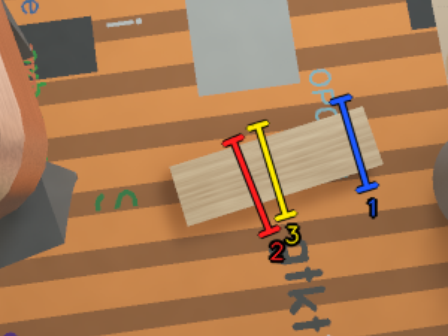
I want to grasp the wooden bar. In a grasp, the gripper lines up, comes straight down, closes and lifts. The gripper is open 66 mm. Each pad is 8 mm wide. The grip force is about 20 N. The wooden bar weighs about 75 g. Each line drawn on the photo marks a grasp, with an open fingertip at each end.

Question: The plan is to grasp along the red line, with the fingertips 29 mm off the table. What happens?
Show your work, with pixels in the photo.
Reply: Open fingertips: (233, 140) and (269, 231)
Way in: clear.
Between the pads: nothing. They close 9 mm short of it.
Answer: The fingers miss it, and close on air.
